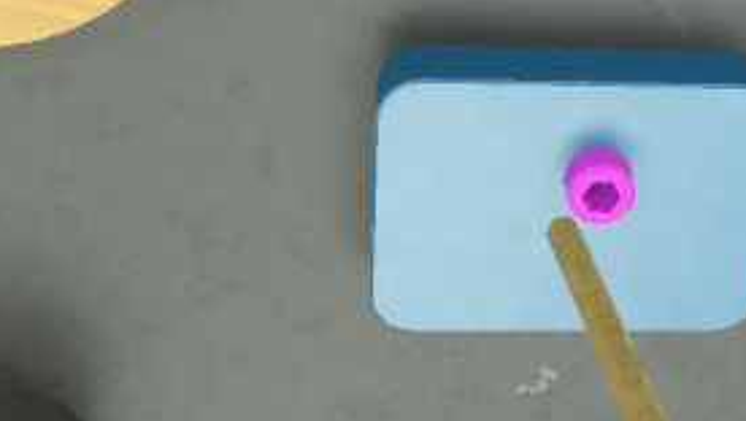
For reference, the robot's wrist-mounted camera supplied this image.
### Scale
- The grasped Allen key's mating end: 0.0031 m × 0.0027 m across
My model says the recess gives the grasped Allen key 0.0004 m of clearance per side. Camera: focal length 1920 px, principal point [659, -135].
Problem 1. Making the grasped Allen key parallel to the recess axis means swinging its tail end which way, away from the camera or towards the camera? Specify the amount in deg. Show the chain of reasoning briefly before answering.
If it were straight, the grasped Allen key would be seen about 33° from end-on
It's seen about 35° from end-on
Its tail end leans 35 - 33 = 2° away from the camera, so its tip points towards the camera
Answer: 2° towards
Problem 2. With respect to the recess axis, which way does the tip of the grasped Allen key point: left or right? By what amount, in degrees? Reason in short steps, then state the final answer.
Tip at [561, 229]
20 mm back along its center line: [620, 362]
If it were straight, that would be at [579, 366]
The difference has a component of 40.7 px right
At about 12.63 px/mm, that's 40.7 / 12.63 = 3.2 mm
Its tail end leans asin(3.2 / 20) = 9° that way, so its tip points left
Answer: 9° left
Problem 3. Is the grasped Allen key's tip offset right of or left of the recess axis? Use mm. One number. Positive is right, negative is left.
-4.1
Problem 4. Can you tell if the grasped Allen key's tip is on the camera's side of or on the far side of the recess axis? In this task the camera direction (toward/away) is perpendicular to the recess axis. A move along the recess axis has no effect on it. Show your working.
Tip at [561, 229], recess at [601, 197]
Gap along the axis ≈ 18.3 mm
Pushed straight in, it lands at [548, 127]
Its miss has a component of 77.4 px towards the camera
Scale that way ≈ 8.8 px/mm
Offset = 77.4 / 8.8 = 8.8 mm
Answer: camera's side
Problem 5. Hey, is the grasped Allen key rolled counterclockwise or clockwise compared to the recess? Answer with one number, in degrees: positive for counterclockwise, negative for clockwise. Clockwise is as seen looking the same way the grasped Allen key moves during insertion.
5
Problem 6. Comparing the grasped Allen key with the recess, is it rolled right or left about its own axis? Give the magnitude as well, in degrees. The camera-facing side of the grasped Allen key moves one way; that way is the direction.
5° left
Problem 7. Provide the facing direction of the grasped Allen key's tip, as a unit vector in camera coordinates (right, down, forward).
[-0.28, -0.36, 0.89]
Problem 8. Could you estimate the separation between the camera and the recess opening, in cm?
19.4 cm
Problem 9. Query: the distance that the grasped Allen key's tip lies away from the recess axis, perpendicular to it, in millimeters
9.7
